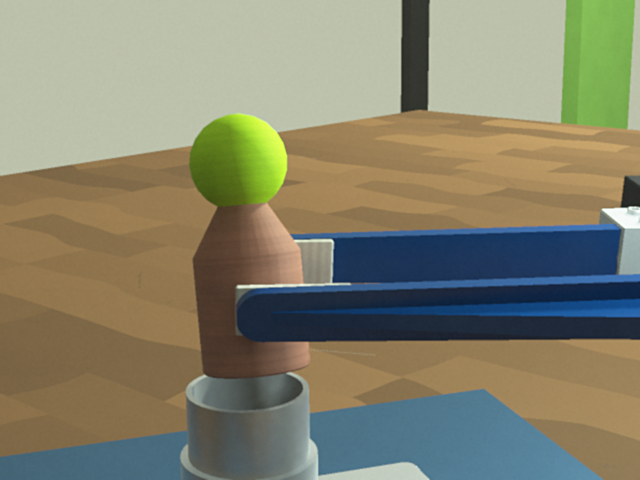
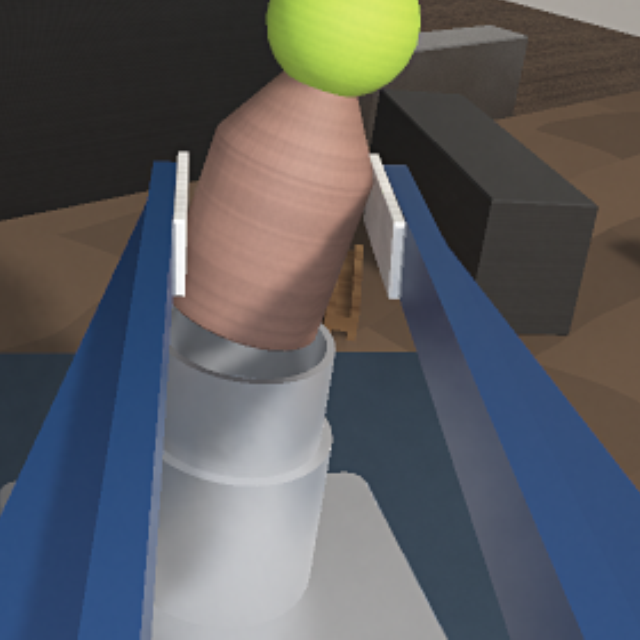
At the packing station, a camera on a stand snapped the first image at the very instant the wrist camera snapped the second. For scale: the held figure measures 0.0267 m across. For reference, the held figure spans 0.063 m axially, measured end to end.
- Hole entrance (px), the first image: (247, 388)
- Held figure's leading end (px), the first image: (256, 368)
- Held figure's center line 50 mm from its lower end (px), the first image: (238, 167)
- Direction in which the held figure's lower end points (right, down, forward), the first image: [0.09, 1.00, 0.05]
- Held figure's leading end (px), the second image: (239, 309)
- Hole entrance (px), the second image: (245, 334)
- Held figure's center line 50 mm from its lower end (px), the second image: (340, 29)
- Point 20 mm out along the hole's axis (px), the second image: (260, 227)
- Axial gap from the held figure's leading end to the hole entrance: 0.006 m
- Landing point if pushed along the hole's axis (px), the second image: (235, 340)
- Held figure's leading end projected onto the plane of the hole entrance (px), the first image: (257, 390)

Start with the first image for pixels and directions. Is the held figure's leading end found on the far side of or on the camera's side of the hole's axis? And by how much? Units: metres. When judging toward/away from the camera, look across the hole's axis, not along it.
Camera's side, 0.002 m

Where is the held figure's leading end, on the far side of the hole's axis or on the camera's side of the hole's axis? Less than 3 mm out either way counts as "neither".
neither

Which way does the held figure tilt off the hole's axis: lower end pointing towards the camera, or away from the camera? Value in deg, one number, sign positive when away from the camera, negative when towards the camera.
-11

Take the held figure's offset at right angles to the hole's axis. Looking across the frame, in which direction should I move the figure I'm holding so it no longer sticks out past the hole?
To the left.

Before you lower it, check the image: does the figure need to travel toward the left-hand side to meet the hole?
Yes

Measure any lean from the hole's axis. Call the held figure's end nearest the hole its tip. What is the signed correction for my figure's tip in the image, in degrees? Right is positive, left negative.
-4°

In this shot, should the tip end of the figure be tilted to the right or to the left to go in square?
It should be tilted to the left.
